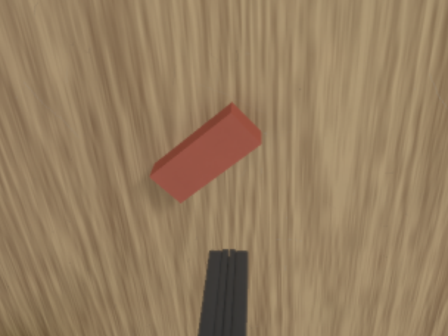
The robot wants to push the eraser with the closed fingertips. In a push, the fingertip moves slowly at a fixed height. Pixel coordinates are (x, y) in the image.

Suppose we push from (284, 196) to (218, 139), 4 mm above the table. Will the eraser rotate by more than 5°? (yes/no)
yes
